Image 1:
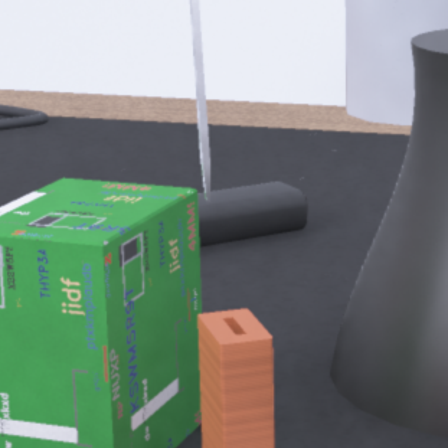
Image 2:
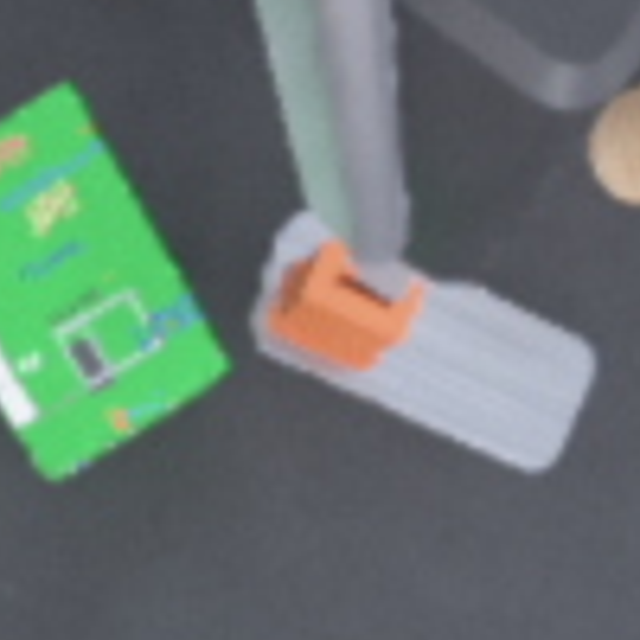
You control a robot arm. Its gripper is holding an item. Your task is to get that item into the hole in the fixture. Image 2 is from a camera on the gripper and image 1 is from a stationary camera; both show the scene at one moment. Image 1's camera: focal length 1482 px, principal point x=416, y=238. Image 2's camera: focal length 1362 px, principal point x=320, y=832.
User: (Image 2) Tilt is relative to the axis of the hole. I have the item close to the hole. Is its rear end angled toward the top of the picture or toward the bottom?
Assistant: Top

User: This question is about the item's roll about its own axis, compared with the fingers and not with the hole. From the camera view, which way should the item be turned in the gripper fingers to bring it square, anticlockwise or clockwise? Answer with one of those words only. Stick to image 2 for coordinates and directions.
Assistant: clockwise

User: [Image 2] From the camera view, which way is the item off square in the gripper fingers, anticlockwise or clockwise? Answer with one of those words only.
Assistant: anticlockwise

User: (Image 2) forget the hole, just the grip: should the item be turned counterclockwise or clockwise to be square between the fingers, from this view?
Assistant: clockwise

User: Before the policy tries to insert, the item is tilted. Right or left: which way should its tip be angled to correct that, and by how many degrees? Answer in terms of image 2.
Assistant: Left, 7 degrees

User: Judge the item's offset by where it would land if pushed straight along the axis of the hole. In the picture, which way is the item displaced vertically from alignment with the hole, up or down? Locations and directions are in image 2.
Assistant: Down

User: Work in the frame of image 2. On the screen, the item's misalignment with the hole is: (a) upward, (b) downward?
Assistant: (b) downward

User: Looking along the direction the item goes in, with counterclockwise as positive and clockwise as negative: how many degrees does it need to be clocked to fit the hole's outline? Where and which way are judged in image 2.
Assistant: 11°

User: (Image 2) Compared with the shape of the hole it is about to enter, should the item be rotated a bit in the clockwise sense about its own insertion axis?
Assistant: No

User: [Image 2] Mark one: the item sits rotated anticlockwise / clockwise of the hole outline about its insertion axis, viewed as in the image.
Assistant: clockwise

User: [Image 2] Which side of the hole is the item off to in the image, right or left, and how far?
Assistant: Left, 3.6 mm

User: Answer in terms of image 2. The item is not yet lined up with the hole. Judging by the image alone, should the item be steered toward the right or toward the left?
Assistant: Toward the right
